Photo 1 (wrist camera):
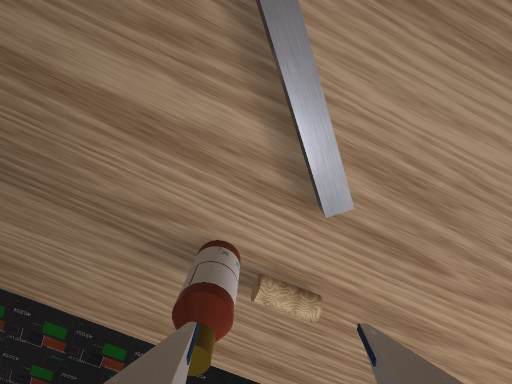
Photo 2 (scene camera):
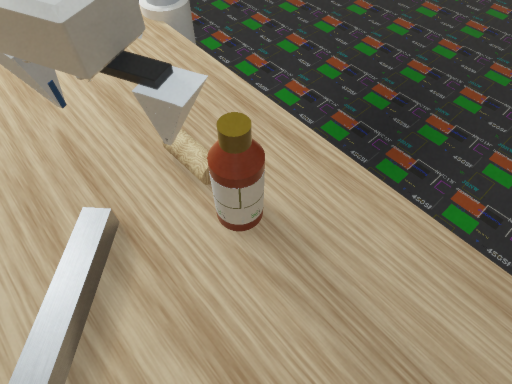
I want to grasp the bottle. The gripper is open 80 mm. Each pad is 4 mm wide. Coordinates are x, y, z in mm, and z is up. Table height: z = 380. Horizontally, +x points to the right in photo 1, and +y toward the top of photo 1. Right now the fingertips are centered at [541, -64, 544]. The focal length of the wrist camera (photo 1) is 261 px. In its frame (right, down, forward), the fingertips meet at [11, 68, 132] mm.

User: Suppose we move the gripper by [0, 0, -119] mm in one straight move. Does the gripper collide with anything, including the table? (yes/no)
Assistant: no
